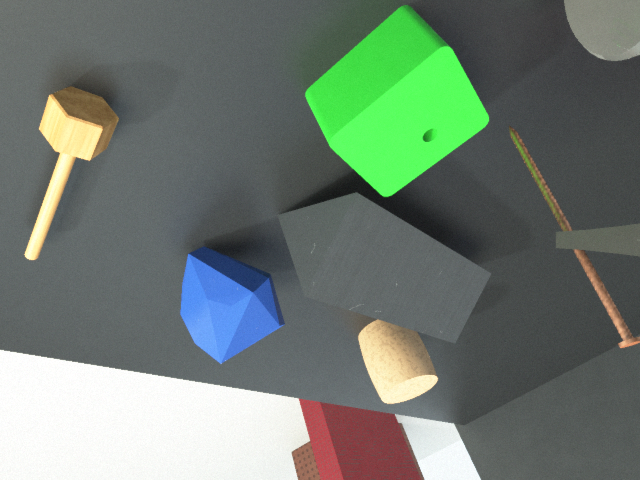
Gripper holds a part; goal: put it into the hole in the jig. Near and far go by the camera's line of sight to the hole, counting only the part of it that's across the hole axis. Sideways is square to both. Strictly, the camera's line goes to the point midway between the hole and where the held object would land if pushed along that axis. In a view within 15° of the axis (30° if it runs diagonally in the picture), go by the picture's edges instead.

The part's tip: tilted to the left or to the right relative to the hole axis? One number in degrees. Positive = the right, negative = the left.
10

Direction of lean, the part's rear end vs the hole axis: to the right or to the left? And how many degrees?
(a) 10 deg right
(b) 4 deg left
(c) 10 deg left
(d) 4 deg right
c

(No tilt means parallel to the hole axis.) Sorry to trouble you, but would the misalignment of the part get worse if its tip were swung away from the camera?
No
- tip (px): (509, 125)
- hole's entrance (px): (430, 135)
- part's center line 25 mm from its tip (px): (542, 185)
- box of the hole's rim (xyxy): [422, 128, 437, 142]
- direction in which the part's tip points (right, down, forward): [-0.22, -0.85, 0.47]
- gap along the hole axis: 3.6 mm
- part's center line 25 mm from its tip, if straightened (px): (554, 174)
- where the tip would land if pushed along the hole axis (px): (503, 119)
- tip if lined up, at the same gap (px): (434, 142)
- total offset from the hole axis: 27.3 mm
